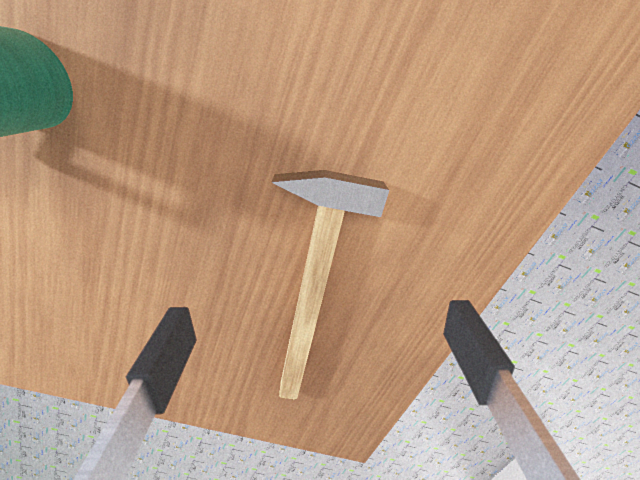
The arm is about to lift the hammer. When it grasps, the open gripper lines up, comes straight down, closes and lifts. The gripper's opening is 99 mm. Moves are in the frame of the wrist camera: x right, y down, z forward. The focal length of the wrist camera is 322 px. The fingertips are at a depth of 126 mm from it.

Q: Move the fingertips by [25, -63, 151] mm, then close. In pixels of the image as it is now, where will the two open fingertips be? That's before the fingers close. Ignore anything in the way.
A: [291, 204] and [406, 201]

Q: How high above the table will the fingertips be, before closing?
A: 13 mm

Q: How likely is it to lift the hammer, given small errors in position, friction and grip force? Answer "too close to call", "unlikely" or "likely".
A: likely

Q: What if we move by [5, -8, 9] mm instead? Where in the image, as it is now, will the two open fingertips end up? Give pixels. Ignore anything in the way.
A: [213, 299] and [448, 293]

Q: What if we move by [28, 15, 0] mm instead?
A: [264, 361] and [516, 354]
